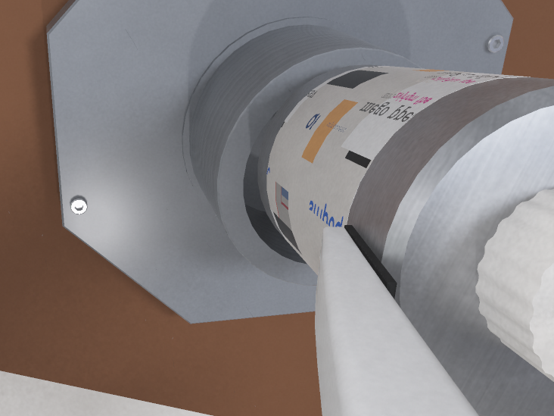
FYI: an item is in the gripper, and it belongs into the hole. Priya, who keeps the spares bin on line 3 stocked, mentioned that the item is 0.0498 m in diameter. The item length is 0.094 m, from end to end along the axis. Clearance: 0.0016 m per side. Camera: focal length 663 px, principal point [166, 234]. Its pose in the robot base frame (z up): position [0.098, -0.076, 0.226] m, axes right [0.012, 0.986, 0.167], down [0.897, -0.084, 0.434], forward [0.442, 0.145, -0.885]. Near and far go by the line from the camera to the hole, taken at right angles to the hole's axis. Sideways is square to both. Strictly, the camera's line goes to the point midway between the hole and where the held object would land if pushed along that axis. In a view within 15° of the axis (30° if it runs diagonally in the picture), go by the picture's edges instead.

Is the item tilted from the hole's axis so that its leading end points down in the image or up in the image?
Down
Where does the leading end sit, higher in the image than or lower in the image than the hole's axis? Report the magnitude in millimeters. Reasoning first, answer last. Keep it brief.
Leading end at [352, 166], hole at [340, 176]
Gap along the axis ≈ 5.9 mm
Pushed straight in, it lands at [343, 158]
Its miss has a component of 16.2 px up in the image
Scale that way ≈ 3.93 px/mm
Offset = 16.2 / 3.93 = 4.1 mm
Answer: Higher, 4.1 mm
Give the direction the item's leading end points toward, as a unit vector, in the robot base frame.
[0.18, 0.08, -0.98]
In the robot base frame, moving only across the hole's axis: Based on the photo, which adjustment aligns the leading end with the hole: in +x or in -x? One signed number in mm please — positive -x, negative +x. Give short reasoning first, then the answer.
Move down in the image ≈ 4.1 mm, along [0.76, -0.65, 0.00]
Move away from the camera ≈ 3.2 mm, along [0.65, 0.76, 0.00]
x: 4.1 × 0.76 + 3.2 × 0.65 = 5.2 mm
Answer: -5.2
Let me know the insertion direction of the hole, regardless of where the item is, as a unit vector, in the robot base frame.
[0.00, 0.00, -1.00]
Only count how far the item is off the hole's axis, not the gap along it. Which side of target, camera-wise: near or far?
Near.
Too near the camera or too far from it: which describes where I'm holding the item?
Too near the camera.
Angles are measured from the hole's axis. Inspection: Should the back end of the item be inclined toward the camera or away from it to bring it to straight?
The back end should be inclined 10° away from the camera.
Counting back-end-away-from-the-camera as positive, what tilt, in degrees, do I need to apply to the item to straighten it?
10 degrees
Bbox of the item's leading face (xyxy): [263, 73, 439, 252]
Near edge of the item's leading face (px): [285, 110]
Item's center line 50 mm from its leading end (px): [449, 214]
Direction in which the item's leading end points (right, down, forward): [-0.08, -0.27, 0.96]
